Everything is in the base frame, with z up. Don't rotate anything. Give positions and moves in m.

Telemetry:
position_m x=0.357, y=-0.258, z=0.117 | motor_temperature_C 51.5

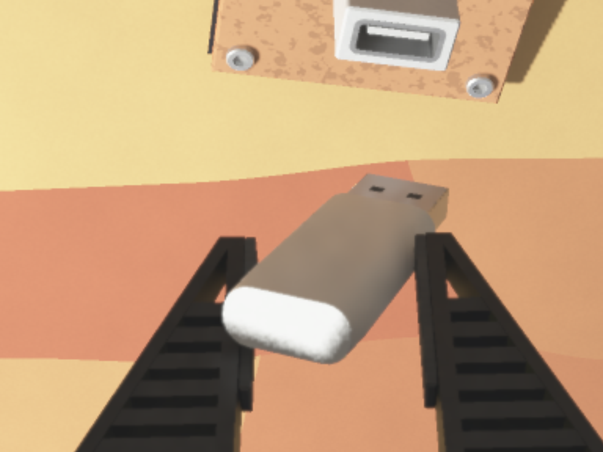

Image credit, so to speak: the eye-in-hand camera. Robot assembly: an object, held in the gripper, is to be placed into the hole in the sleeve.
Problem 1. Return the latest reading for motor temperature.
51.5 C
